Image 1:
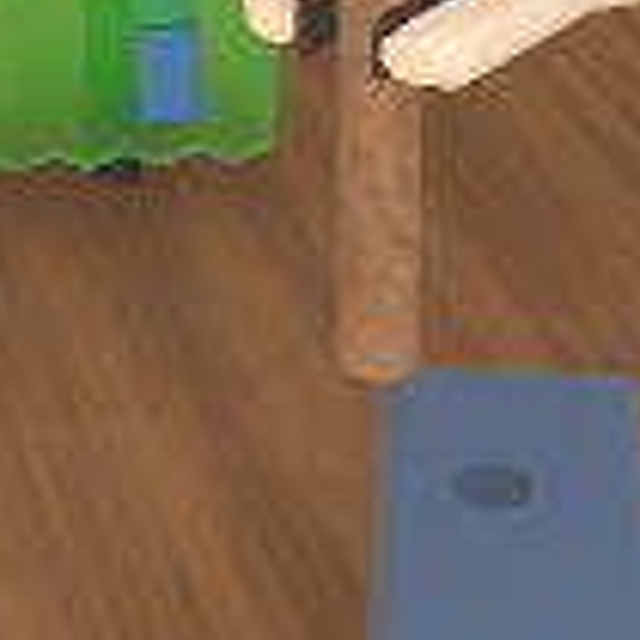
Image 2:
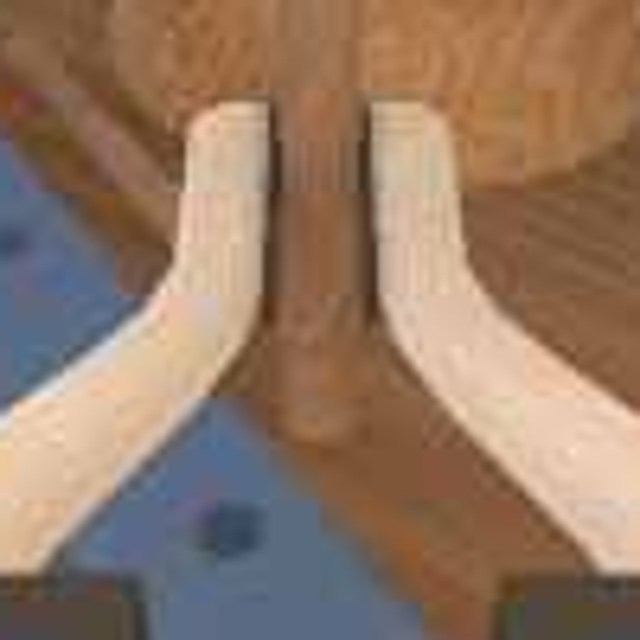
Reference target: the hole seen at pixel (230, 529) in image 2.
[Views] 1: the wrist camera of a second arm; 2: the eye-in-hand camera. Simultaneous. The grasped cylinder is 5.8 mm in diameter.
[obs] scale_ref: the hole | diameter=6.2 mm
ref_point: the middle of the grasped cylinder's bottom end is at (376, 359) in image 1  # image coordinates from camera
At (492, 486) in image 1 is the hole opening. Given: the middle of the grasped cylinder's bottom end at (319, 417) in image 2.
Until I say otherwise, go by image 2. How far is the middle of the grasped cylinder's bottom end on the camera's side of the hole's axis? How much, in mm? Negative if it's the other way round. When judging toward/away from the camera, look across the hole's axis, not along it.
-3.6
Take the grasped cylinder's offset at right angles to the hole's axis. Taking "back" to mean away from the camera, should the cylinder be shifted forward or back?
forward
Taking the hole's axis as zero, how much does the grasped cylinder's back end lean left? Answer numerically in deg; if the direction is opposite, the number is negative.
0
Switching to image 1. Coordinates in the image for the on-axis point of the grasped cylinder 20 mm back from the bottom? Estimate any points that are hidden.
(380, 110)
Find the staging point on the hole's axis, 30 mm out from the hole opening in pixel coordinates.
(504, 116)
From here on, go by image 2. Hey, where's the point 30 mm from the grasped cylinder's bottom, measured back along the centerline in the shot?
(319, 125)
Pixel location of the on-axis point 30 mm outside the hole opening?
(214, 266)
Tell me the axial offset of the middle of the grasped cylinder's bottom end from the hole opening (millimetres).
9.8 mm
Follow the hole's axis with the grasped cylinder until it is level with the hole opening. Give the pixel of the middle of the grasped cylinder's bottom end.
(320, 493)
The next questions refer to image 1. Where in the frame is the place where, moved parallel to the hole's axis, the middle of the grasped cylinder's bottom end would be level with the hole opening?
(375, 474)
